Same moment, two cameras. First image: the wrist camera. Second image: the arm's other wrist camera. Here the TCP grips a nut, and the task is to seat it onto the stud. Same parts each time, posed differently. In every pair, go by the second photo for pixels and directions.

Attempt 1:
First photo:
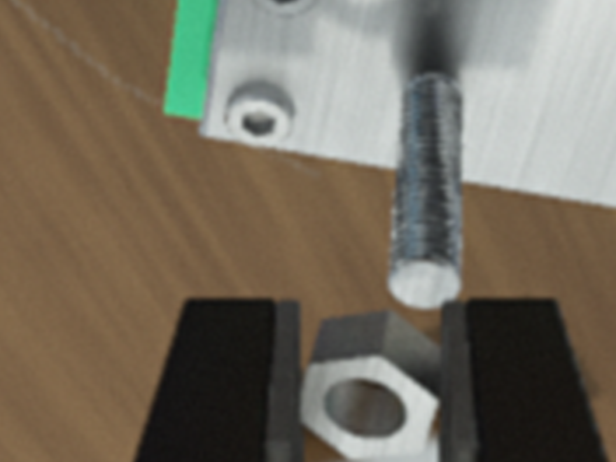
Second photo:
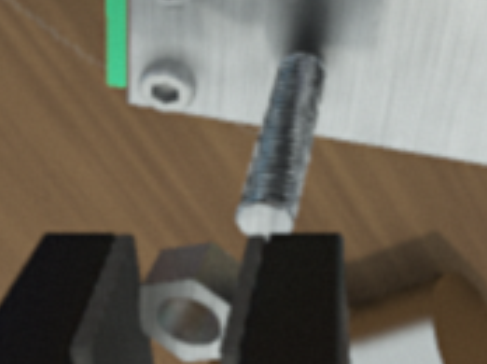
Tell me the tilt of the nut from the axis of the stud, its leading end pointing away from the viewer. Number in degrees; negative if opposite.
5
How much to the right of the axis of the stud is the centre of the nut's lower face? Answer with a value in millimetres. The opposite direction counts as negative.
-3.6
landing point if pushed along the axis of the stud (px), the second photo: (229, 210)
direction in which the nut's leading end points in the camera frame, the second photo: [0.18, -0.50, 0.85]

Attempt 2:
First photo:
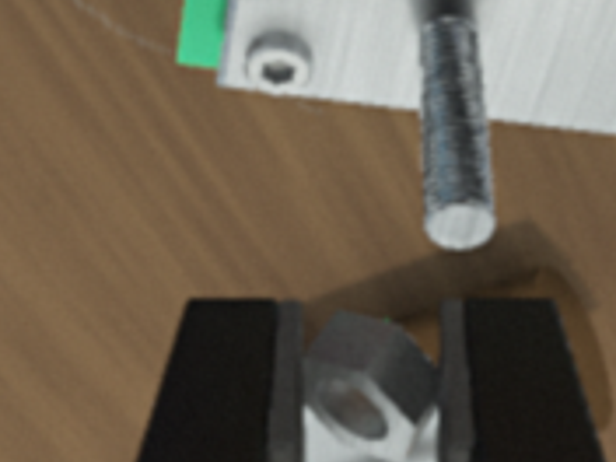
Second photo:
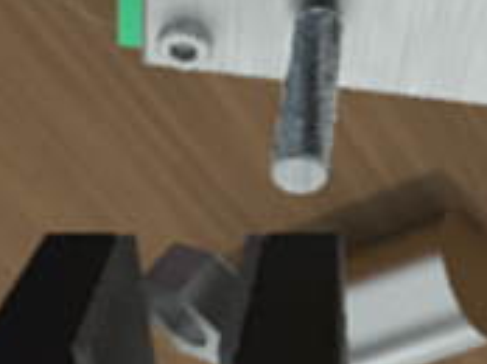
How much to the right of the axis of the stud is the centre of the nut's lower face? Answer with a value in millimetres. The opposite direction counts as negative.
-6.3
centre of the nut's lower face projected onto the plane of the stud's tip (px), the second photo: (238, 167)
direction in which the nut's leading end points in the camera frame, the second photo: [0.52, -0.55, 0.65]

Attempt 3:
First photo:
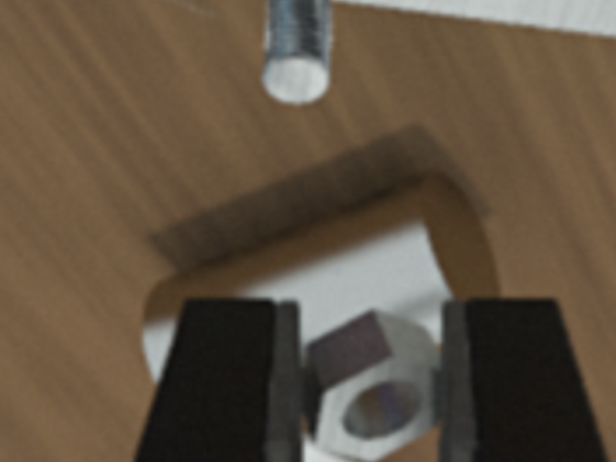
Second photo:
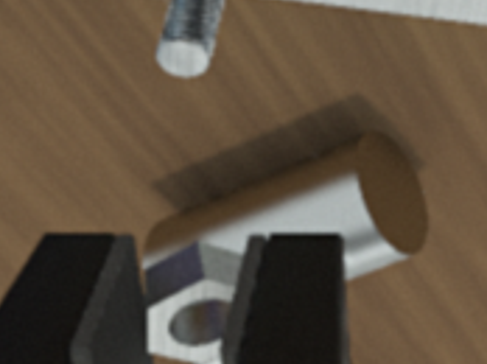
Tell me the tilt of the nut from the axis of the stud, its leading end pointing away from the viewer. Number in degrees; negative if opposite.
12
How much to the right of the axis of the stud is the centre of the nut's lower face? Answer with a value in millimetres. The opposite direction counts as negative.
6.3
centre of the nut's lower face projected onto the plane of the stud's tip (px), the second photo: (238, 73)
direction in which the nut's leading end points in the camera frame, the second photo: [-0.31, -0.53, 0.79]

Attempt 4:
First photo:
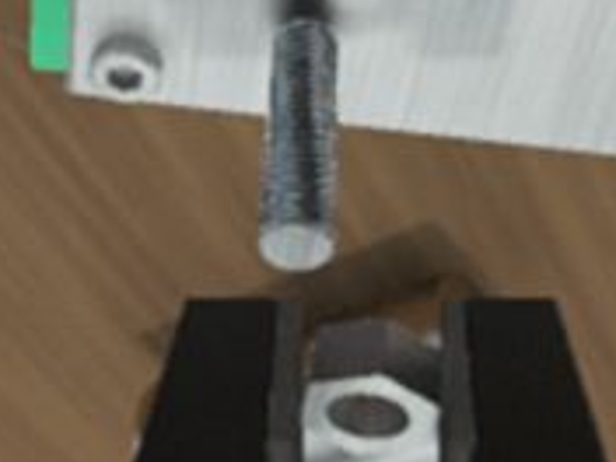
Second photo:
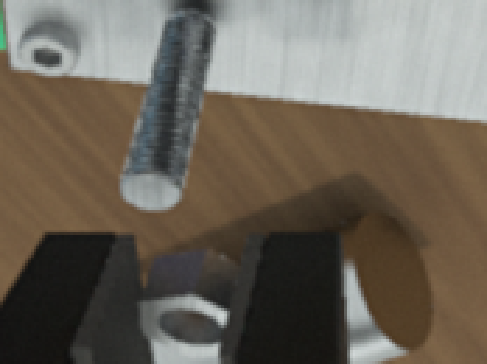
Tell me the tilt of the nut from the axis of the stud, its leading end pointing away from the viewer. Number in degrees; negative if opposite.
-2
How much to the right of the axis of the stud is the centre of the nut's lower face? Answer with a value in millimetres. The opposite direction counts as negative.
6.9
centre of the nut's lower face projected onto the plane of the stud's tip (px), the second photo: (218, 216)
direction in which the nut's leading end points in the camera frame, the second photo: [0.10, -0.66, 0.74]

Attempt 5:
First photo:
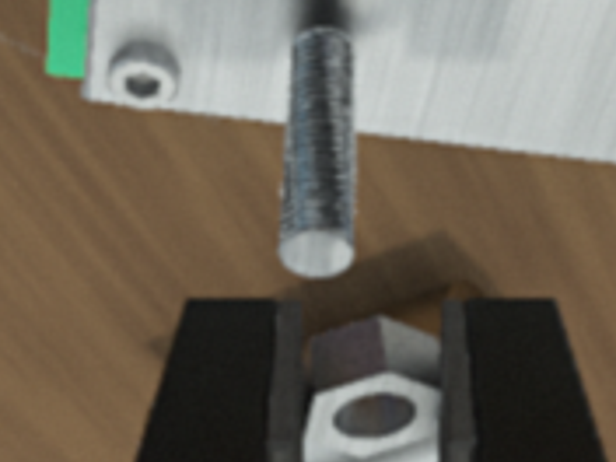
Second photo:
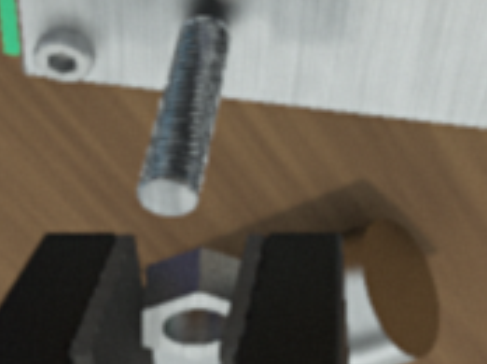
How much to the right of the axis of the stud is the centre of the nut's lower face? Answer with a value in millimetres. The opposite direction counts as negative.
4.6
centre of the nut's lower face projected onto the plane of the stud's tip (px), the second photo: (211, 218)
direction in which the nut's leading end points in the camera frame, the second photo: [-0.13, -0.66, 0.74]
